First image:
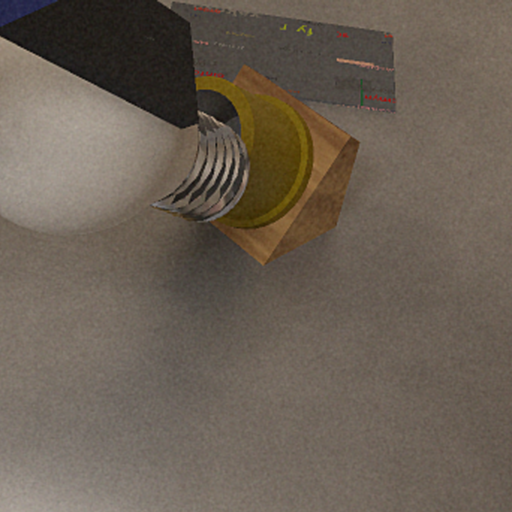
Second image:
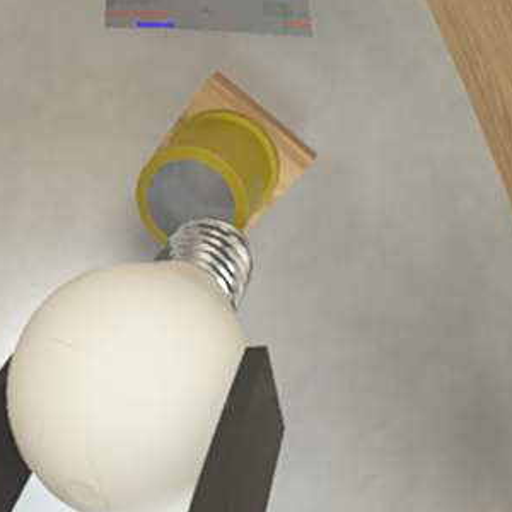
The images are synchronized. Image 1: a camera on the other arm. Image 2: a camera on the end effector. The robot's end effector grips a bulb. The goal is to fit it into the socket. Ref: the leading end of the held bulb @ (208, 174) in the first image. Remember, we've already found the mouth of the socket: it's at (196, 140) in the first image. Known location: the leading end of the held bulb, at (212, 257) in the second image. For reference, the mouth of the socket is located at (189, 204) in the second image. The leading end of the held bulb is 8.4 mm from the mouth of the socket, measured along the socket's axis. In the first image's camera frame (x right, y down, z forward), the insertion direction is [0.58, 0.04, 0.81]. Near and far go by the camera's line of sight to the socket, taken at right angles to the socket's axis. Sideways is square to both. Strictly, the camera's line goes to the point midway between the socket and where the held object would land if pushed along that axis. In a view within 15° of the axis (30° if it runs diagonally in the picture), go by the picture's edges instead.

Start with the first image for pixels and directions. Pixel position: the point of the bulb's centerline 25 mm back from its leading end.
(153, 149)
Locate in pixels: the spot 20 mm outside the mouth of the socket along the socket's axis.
(153, 123)
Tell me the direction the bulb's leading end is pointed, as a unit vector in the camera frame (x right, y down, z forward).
[0.57, 0.08, 0.82]
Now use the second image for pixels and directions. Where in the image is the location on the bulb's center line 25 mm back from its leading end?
(182, 305)
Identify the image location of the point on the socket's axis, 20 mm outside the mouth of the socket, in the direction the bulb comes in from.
(162, 237)
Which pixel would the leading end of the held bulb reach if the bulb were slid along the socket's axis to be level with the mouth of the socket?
(221, 242)
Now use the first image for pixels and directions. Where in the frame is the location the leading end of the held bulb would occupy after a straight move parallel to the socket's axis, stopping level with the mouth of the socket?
(225, 180)
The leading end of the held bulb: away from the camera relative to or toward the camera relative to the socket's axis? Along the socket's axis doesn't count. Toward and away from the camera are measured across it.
Toward
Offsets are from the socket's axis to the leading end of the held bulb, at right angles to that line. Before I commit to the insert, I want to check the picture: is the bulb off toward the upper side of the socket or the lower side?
It's off toward the lower side in the picture.
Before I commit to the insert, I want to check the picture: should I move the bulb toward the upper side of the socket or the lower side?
Move it toward the upper side in the picture.
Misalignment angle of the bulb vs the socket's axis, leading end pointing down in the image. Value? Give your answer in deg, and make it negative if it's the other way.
2.7
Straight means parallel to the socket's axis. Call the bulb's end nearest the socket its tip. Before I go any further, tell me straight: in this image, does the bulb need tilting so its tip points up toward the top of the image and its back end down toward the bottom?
Yes
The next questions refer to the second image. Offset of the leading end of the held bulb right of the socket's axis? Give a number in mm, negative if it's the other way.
14.3
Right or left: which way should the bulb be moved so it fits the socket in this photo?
left
